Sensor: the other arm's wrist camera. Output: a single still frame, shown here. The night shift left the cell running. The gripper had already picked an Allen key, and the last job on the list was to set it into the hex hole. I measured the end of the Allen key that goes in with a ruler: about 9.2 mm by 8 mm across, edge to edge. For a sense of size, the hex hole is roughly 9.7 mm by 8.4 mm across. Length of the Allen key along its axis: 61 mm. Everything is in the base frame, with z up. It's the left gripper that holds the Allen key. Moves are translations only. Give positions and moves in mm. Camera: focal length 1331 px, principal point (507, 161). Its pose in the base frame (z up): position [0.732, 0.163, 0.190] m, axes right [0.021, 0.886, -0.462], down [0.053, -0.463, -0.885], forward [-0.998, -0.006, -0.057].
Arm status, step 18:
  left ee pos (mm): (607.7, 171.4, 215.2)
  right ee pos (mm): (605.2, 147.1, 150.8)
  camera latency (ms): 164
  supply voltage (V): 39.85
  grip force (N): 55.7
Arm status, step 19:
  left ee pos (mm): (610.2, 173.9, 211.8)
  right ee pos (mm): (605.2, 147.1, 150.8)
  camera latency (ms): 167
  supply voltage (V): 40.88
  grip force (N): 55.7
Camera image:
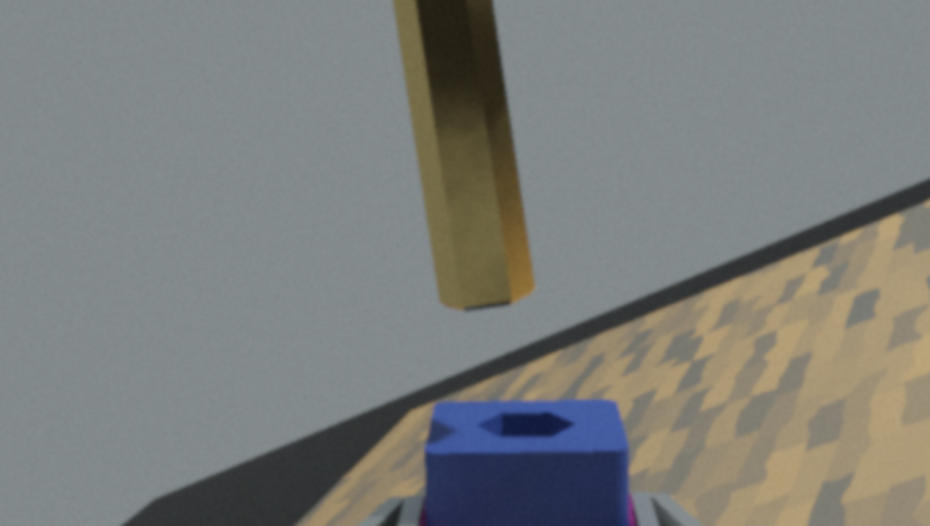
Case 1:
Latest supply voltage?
40.88 V
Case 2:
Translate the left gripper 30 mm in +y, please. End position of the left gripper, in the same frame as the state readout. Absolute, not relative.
(610.2, 203.9, 211.8)
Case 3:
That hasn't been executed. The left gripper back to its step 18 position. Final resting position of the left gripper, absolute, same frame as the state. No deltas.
(607.7, 171.4, 215.2)
